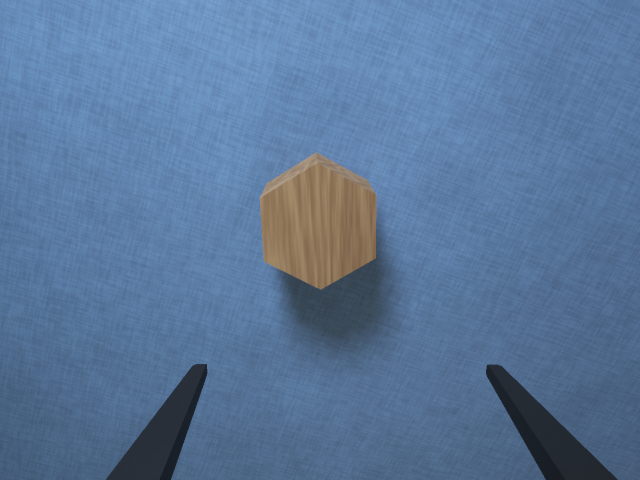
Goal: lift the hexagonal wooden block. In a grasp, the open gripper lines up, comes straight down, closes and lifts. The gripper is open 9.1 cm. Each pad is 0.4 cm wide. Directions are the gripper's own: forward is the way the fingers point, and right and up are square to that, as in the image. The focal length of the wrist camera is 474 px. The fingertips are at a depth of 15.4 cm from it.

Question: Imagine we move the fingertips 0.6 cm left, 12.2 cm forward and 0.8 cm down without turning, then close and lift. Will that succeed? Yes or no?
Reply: No

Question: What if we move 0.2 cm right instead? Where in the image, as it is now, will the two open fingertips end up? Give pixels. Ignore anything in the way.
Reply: [211, 367] and [491, 368]

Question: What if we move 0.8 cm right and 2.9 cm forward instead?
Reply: [244, 325] and [481, 326]

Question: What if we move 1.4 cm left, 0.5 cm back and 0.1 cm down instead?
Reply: [160, 379] and [448, 380]

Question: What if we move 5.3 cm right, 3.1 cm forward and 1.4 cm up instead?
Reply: [363, 289] and [601, 290]

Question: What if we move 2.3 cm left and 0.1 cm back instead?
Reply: [134, 369] and [416, 369]

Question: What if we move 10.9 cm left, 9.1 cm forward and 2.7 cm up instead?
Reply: [17, 214] and [205, 215]
